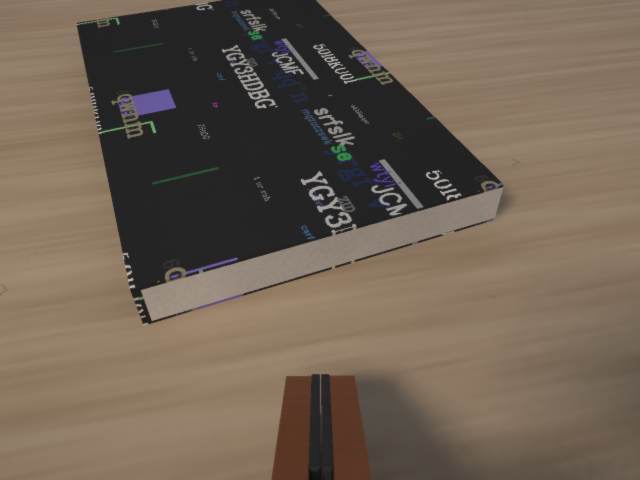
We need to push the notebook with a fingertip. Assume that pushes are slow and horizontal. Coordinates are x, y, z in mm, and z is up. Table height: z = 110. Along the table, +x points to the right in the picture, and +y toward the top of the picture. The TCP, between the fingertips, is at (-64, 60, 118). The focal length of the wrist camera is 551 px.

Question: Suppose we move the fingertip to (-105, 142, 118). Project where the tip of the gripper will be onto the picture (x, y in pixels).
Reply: (178, 158)

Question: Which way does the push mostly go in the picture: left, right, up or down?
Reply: up

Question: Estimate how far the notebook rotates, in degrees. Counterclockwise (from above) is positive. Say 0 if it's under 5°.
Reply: -17

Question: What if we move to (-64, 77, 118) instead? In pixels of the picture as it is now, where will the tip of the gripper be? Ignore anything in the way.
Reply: (320, 340)
